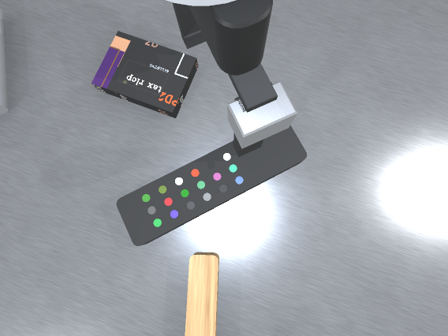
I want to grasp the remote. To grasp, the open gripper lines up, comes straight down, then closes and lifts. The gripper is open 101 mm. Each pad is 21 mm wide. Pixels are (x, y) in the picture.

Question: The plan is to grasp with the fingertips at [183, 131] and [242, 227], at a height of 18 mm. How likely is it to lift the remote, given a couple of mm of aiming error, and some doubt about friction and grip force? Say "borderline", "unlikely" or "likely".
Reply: borderline
